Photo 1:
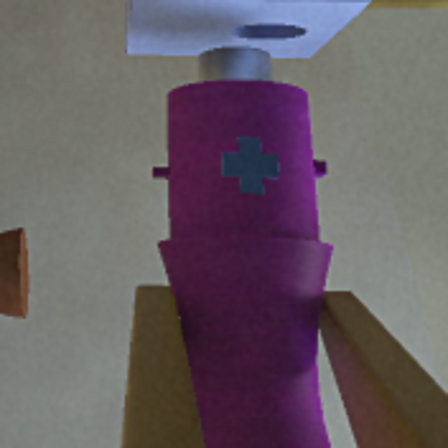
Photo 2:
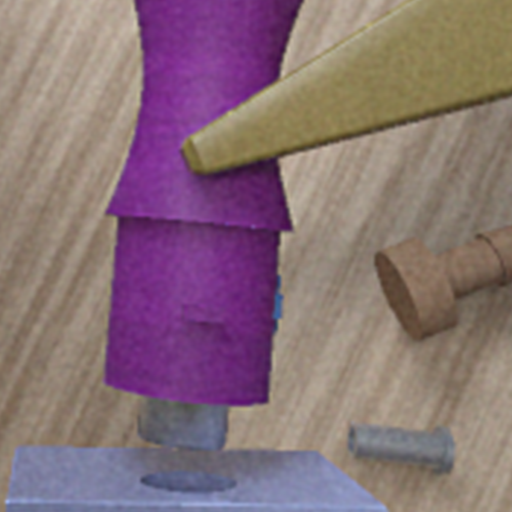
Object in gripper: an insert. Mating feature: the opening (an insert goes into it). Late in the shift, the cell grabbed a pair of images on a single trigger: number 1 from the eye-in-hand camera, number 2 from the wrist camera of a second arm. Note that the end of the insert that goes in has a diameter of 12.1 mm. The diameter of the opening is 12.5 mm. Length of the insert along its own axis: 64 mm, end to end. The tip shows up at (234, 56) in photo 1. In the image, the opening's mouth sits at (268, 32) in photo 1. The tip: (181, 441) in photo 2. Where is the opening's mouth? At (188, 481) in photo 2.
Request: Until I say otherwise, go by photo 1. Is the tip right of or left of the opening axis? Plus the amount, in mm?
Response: left, 6 mm
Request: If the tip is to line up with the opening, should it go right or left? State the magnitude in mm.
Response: right, 6 mm
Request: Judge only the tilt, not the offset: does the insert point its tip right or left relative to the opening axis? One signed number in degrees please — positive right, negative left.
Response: -1
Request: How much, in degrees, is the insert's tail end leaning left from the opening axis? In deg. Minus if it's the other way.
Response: -1
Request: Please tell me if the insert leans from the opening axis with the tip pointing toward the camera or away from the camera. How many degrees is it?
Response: away, 5°
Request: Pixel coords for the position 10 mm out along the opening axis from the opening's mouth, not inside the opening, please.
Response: (271, 93)
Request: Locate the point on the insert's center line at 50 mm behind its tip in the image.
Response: (251, 400)
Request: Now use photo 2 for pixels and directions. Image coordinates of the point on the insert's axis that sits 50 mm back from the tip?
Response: (209, 76)
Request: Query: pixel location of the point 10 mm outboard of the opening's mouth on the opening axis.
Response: (187, 402)
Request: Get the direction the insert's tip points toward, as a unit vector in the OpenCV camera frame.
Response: [-0.10, 0.99, -0.13]
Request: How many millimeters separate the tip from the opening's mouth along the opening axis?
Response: 4 mm
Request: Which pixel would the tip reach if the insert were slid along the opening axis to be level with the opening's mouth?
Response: (181, 472)
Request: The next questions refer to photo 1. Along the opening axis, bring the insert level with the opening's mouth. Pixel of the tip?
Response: (233, 31)
